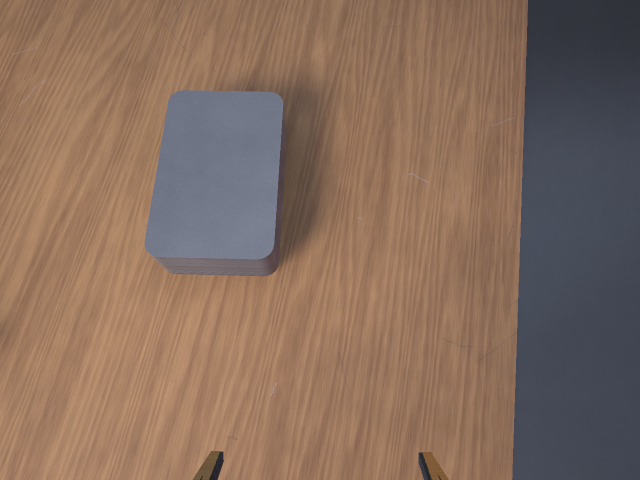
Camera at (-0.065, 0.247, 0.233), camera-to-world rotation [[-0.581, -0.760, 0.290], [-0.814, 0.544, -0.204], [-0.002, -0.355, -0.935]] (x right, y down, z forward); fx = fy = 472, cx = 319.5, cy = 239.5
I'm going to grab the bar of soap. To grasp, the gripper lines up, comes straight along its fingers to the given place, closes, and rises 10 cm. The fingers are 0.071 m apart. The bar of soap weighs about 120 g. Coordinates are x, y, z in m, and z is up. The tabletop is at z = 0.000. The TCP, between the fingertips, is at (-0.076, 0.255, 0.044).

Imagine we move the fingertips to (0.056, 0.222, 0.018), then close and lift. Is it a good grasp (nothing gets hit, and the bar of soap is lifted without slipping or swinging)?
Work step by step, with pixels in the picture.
Open fingertips: (153, 182) and (292, 183)
Their height above the table: 0.018 m
Way in: clear.
The fingers overlap it by 0.012 m from their tips.
Width at the pads: 0.059 m
Once gripped, the pads press on it head-on.
Weight: about 120 g
Center of mass: (223, 181)
The pads can hold that.
Answer: Yes.

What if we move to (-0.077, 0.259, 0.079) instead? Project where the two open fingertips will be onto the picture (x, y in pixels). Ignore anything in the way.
(190, 478) and (433, 479)

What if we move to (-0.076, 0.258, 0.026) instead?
(226, 457) and (404, 458)
